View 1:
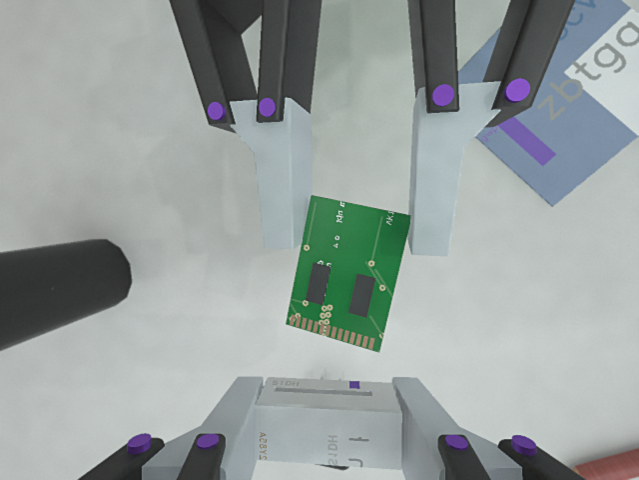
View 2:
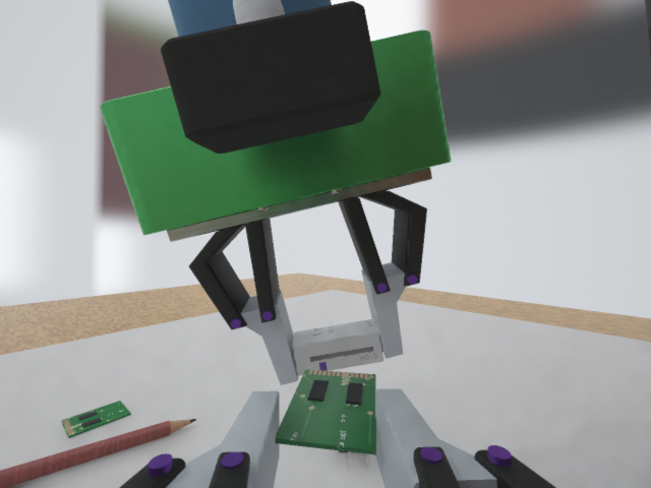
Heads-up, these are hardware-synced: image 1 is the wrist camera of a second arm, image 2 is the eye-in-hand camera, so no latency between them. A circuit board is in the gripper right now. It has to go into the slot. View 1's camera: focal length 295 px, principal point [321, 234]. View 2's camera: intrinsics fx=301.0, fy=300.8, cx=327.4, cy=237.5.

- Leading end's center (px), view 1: [331, 337]
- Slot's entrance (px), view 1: [322, 391]
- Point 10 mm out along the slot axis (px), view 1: [322, 360]
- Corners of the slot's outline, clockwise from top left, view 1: [275, 386], [372, 391], [372, 395], [273, 390]
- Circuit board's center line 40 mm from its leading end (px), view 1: [358, 214]
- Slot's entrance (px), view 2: [342, 354]
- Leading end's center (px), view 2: [340, 373]
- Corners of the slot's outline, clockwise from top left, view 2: [310, 357], [373, 346], [373, 351], [311, 361]
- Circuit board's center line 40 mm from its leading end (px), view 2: [325, 440]
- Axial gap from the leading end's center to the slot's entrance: 18 mm
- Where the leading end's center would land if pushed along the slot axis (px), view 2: [336, 353]
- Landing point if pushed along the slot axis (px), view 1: [330, 392]
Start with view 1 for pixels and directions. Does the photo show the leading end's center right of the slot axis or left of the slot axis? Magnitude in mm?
Right, 3 mm
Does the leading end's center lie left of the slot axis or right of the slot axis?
Right
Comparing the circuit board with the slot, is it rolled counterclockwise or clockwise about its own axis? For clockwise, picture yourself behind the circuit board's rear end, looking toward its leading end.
Clockwise
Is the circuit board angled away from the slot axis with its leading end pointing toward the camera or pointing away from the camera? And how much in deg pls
Away, 4 degrees
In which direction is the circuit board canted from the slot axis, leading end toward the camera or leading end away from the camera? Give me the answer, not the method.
Away
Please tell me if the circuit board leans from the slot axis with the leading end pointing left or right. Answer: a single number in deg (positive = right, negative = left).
-11
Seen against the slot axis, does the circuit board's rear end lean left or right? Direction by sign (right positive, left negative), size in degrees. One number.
+11
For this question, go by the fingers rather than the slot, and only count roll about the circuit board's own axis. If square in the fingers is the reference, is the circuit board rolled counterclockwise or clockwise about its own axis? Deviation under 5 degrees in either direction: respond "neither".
neither
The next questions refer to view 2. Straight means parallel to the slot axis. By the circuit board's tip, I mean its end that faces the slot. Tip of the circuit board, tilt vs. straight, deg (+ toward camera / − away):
-4°
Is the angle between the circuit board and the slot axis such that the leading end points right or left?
Right
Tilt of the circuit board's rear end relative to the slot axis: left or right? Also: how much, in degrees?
Left, 11 degrees
